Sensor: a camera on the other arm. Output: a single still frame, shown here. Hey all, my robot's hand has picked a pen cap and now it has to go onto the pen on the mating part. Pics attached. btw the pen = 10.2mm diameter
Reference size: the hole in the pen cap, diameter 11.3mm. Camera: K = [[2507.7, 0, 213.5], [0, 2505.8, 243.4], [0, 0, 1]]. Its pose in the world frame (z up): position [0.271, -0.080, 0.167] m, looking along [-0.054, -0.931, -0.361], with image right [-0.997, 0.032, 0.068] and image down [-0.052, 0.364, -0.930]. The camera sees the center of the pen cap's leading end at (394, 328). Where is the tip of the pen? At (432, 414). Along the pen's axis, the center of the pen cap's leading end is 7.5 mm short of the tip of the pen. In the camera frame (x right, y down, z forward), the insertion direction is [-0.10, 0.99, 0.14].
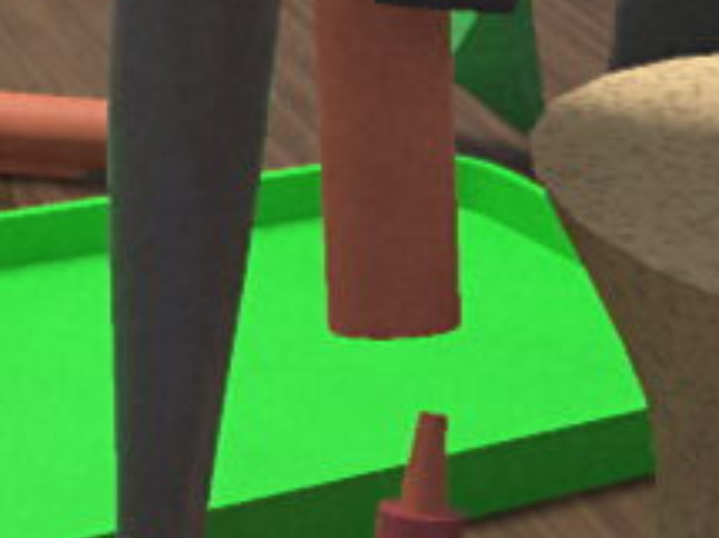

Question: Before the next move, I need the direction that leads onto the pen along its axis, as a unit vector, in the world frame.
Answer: [0.04, 0.22, -0.97]

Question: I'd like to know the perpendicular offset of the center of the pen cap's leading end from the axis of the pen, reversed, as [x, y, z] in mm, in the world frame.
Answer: [-4.0, 7.6, 1.6]

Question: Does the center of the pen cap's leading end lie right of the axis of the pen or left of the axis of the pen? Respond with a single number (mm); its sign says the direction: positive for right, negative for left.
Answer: -5.1

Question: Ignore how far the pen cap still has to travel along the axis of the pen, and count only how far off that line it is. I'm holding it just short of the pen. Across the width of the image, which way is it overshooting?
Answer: To the left.

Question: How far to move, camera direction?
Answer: 7.1 mm toward the camera.

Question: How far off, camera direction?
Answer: 7.1 mm too far from the camera.

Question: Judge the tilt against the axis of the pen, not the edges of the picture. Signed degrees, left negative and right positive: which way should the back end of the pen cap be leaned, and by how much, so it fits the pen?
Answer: +8.3°

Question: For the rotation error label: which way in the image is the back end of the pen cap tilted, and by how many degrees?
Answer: Left, 8.3°
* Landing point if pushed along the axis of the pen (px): (386, 396)
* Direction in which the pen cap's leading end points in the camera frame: [0.05, 0.99, 0.13]
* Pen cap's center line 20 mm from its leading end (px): (387, 144)

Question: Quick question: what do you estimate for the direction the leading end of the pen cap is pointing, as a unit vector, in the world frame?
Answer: [-0.11, 0.24, -0.97]
